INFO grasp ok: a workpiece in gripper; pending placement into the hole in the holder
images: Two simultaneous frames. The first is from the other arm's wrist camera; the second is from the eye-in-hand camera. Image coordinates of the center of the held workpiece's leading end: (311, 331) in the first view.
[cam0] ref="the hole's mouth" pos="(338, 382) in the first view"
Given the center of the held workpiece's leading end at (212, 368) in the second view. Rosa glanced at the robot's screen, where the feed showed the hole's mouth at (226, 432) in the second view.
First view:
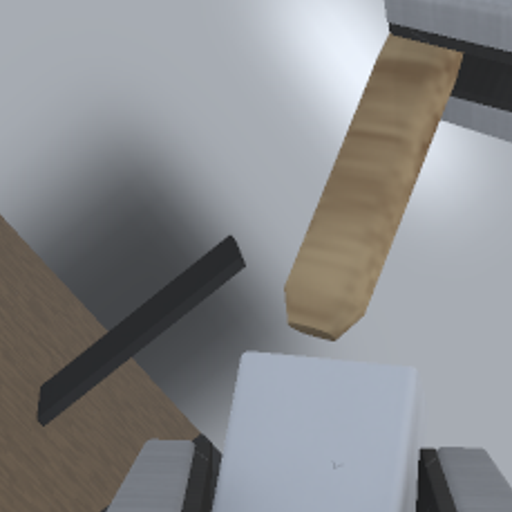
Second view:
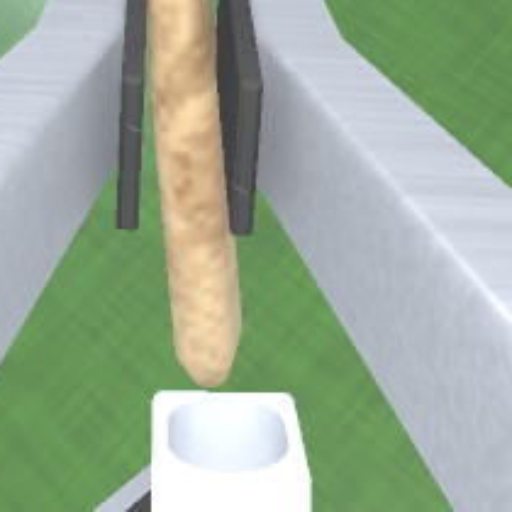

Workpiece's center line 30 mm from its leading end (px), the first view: (399, 111)
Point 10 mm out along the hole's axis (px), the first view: (350, 303)
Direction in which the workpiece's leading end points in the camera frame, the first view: [-0.37, 0.91, -0.19]
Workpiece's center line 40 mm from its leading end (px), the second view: (182, 43)
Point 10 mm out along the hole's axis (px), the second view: (226, 343)
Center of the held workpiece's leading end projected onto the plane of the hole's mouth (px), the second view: (212, 415)
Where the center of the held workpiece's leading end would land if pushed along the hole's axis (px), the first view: (304, 374)

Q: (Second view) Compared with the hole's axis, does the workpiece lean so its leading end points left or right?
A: Right

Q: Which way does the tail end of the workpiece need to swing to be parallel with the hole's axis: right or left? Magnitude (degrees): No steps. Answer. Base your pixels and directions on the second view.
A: Right, 4°

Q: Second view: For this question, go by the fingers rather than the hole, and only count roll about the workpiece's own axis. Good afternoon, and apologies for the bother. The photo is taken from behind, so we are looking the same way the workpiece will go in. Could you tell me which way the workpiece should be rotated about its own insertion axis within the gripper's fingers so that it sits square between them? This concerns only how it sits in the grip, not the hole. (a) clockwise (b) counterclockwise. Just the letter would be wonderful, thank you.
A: b

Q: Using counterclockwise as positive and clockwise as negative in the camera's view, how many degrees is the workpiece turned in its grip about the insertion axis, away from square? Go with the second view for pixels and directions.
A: -14°

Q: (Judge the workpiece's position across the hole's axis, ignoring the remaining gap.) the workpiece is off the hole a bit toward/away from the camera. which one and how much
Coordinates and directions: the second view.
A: away, 4 mm

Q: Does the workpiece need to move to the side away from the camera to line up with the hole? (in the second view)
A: No

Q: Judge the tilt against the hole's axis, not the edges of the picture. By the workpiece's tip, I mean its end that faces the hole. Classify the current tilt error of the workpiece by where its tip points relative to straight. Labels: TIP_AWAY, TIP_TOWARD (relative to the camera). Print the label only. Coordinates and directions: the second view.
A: TIP_AWAY

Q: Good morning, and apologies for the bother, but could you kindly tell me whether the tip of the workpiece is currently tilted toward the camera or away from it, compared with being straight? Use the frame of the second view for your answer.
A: Away

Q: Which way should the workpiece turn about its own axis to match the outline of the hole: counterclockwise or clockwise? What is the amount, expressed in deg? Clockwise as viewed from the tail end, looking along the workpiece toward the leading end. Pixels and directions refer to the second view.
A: Counterclockwise, 14°

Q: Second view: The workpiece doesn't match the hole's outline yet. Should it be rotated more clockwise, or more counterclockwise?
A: It should be rotated more counterclockwise.

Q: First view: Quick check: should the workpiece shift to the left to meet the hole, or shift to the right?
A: It should shift to the right.

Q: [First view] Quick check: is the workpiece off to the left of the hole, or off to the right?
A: It's off to the left.
